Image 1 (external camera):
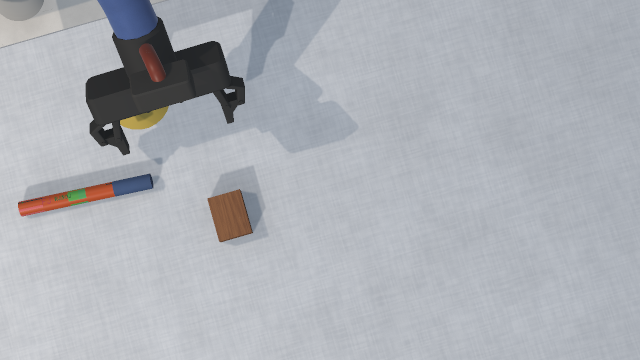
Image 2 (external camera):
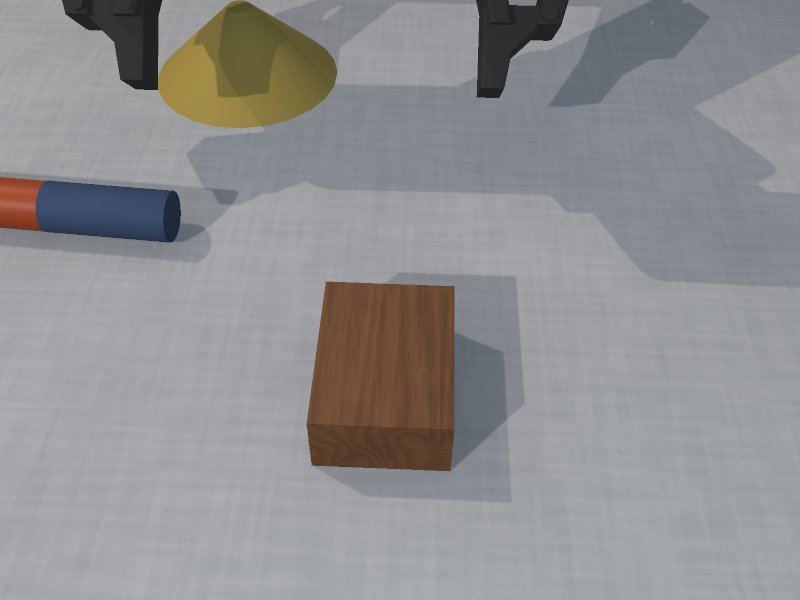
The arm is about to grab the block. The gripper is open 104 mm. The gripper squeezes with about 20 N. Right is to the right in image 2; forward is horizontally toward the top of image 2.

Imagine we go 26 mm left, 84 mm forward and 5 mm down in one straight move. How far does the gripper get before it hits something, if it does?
All the way
